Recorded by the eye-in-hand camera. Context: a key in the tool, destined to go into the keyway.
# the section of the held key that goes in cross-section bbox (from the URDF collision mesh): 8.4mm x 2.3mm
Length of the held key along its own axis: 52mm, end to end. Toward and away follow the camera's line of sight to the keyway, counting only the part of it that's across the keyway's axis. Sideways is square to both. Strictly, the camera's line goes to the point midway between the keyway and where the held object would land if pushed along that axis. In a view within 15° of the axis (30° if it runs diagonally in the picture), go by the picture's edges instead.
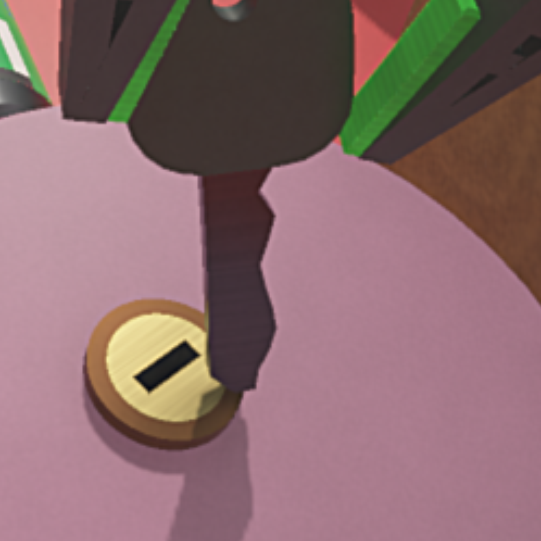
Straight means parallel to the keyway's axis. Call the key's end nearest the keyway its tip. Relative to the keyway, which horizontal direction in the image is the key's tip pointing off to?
Right

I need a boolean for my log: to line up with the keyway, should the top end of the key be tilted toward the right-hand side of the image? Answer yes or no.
yes

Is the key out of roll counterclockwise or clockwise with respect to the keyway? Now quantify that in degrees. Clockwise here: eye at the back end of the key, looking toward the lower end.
36° clockwise

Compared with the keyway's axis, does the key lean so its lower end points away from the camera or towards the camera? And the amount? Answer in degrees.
7° towards

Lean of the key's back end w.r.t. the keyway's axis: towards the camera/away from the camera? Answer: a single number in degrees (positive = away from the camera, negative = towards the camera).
+7

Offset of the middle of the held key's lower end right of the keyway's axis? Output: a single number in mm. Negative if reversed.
+9

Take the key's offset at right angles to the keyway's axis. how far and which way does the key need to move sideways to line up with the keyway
9 mm left

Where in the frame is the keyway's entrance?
(167,366)

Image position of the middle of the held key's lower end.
(242,384)

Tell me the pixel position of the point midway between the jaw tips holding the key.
(235,122)

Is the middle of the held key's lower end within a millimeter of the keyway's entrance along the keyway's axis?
Yes

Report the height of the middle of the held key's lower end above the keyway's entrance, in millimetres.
1

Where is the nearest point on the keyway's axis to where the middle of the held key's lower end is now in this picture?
(168,362)

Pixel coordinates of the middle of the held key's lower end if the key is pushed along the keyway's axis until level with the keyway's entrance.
(241,387)
